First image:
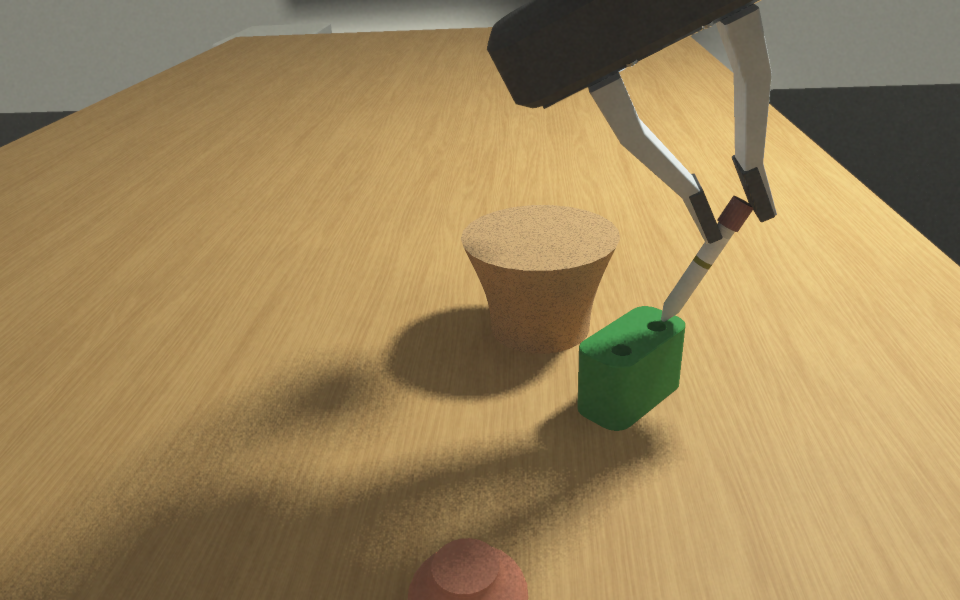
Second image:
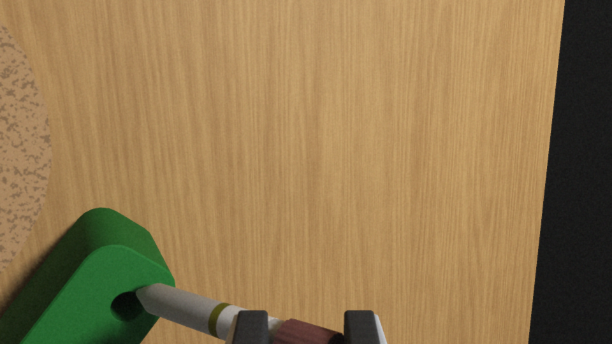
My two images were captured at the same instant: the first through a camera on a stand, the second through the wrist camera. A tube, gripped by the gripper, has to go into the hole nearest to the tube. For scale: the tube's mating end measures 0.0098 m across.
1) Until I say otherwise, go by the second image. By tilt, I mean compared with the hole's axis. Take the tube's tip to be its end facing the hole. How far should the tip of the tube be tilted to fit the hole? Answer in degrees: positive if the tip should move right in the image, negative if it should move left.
+29°
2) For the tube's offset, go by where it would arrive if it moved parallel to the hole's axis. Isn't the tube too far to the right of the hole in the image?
Yes
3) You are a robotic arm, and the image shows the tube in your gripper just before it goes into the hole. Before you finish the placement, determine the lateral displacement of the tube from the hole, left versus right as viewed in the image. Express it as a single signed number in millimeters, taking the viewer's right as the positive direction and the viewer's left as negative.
+4.7 mm
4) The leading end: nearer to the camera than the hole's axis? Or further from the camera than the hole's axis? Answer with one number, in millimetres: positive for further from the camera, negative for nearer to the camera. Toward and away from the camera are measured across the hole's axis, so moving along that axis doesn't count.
-3.9
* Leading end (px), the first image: (662,320)
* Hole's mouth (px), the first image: (656,326)
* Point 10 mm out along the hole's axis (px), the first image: (657,310)
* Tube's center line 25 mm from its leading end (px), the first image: (687,283)
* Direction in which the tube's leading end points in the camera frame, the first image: [-0.44, 0.81, 0.39]
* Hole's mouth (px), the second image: (127,307)
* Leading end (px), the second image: (138,292)
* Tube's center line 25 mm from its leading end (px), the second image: (190,309)
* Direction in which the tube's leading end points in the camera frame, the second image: [-0.81, -0.07, 0.58]
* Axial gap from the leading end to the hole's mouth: 0.7 mm
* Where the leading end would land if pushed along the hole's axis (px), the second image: (138,291)
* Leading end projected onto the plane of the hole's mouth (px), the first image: (662,321)
